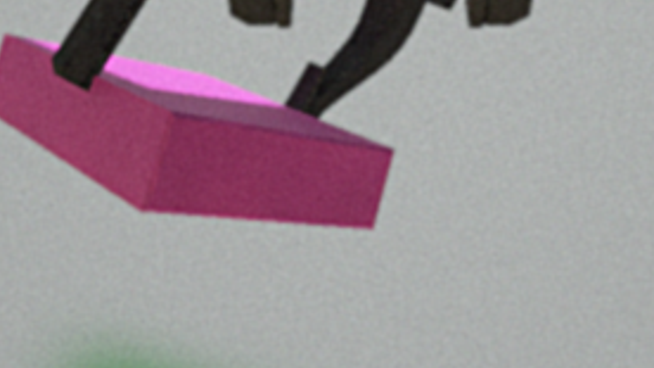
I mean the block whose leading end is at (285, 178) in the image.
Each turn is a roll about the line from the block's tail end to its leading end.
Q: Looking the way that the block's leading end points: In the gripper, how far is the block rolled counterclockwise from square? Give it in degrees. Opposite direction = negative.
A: -15.6

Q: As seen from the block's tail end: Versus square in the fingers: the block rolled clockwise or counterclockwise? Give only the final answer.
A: clockwise
